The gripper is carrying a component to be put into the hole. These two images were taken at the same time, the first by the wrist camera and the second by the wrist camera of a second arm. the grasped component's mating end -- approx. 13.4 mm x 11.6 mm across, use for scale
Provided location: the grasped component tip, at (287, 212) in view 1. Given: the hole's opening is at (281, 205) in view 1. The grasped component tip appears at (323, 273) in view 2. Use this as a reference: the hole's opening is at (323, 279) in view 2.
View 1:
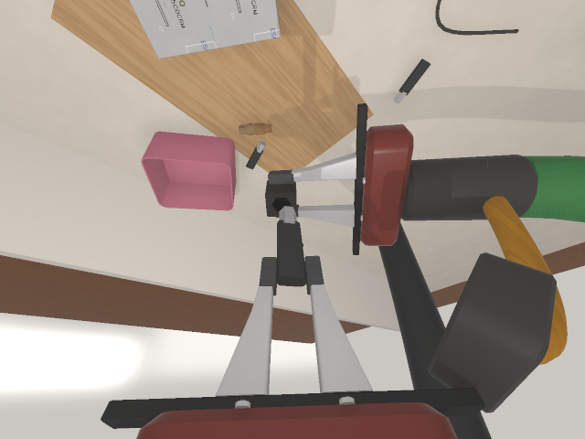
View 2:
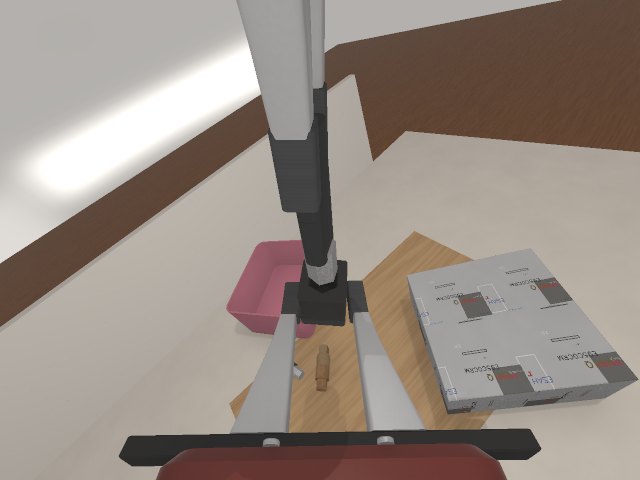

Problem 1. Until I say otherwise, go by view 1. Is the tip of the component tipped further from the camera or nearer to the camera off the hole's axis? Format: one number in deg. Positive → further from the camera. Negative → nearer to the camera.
-2
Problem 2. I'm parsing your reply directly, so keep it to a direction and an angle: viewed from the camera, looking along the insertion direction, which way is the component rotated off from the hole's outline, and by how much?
clockwise 10°
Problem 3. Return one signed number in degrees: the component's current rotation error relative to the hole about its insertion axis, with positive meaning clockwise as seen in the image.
10
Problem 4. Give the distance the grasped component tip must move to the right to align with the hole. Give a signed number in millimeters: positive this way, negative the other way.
-5.0
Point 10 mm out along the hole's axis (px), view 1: (281, 211)
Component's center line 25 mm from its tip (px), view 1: (288, 233)
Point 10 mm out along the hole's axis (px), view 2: (322, 266)
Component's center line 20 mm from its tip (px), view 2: (319, 243)
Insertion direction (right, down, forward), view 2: [0.04, 0.70, 0.71]
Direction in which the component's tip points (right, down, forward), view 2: [0.08, 0.68, 0.73]
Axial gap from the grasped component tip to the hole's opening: 11.3 mm
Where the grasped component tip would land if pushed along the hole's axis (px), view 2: (323, 287)
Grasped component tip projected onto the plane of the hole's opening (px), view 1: (287, 204)
